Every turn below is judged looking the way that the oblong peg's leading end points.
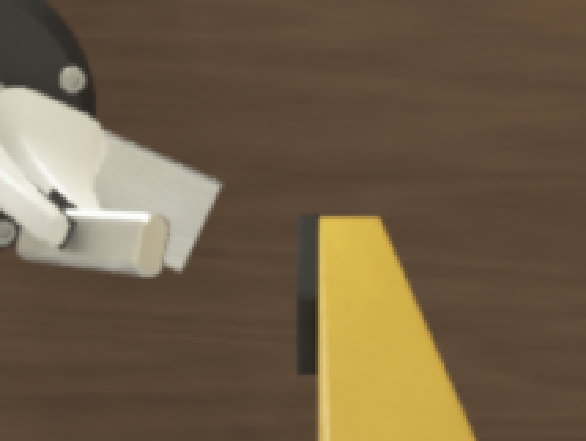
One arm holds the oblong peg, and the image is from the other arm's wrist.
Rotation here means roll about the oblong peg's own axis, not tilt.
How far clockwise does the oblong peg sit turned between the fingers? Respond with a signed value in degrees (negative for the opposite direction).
9.4
